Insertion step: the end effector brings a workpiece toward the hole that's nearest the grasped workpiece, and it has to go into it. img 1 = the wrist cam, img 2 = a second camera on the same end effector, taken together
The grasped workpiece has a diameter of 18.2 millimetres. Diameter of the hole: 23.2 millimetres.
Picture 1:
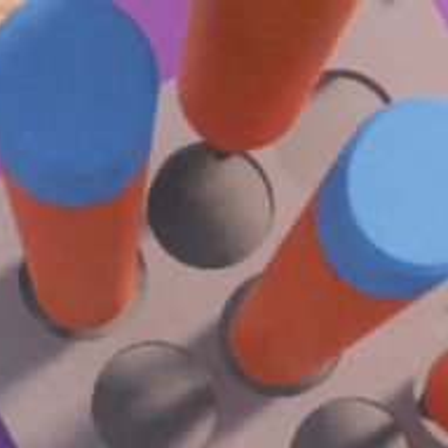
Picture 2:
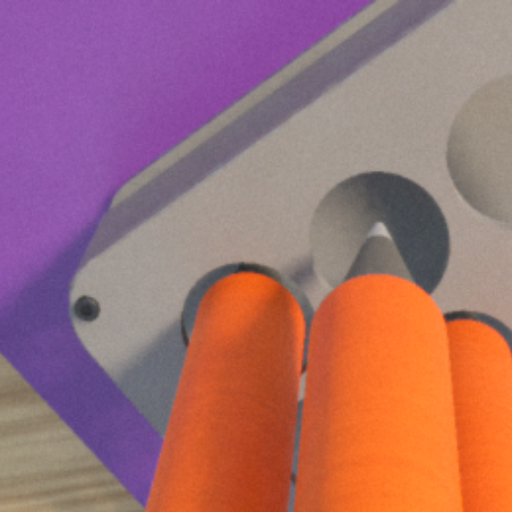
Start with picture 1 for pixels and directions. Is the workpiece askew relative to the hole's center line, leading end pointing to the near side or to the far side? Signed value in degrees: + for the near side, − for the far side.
-3
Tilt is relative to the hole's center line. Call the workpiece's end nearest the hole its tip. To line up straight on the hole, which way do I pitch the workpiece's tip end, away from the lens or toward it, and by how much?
Toward the lens, 3°
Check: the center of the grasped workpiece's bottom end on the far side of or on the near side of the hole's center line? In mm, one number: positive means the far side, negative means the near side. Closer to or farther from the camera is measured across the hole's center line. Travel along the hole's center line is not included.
5.5
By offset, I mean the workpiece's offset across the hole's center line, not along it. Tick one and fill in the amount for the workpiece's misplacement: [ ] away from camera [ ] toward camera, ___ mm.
Away from camera, 5.5 mm
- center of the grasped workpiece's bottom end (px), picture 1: (216, 158)
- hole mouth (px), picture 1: (210, 205)
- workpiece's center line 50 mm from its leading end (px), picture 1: (252, 51)
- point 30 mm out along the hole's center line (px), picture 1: (229, 150)
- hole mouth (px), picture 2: (379, 246)
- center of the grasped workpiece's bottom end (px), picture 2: (378, 228)
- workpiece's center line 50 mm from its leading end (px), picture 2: (378, 389)
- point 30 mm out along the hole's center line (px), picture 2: (381, 321)
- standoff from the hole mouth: 8.3 mm
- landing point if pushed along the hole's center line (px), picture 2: (378, 209)
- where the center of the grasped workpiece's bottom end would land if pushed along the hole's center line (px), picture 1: (211, 173)
